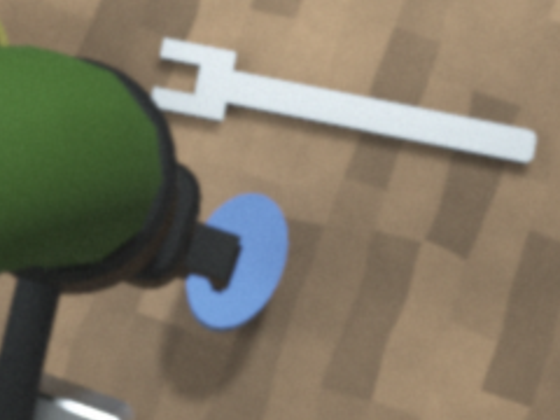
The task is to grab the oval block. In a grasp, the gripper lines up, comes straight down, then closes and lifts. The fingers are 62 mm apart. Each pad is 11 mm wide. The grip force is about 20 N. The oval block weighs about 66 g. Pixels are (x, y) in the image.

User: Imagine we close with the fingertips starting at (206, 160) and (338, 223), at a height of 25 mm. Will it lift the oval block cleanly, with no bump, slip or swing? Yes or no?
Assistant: No
